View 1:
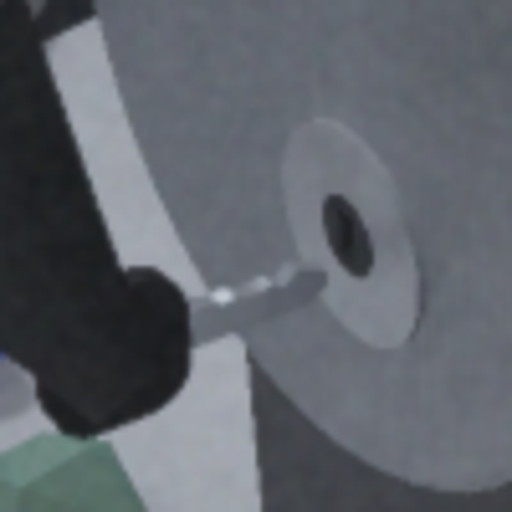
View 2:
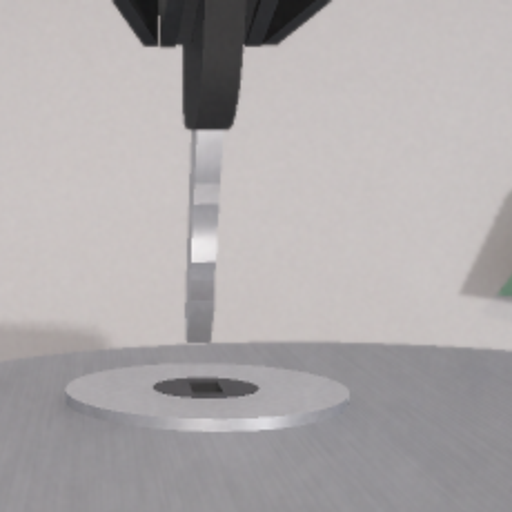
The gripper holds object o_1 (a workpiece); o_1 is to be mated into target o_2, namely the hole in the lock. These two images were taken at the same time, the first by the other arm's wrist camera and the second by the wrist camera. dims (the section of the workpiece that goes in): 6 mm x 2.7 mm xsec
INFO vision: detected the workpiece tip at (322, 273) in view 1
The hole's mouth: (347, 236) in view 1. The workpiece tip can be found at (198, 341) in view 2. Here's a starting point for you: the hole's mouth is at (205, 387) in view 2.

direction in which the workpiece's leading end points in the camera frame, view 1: [0.79, -0.32, 0.52]
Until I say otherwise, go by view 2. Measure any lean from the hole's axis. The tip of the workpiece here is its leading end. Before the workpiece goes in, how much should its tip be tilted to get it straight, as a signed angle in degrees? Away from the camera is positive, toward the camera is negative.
-3°
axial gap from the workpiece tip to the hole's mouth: 5 mm
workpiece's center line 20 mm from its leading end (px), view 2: (206, 143)
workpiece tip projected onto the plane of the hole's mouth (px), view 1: (351, 261)
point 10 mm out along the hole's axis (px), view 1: (283, 262)
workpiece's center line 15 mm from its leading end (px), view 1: (225, 310)
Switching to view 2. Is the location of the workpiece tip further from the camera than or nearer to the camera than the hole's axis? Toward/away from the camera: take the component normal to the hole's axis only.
further
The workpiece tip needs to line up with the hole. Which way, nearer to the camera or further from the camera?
nearer
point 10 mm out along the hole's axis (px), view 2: (210, 293)
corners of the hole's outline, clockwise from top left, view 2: (187, 382), (217, 381), (224, 393), (193, 393)
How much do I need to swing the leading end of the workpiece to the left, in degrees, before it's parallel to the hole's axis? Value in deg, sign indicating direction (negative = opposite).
0
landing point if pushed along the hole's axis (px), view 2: (196, 381)
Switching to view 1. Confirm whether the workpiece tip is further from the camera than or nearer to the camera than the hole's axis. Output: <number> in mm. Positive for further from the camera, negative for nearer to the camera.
2
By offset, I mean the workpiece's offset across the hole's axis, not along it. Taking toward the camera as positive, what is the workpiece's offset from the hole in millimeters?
-2 mm
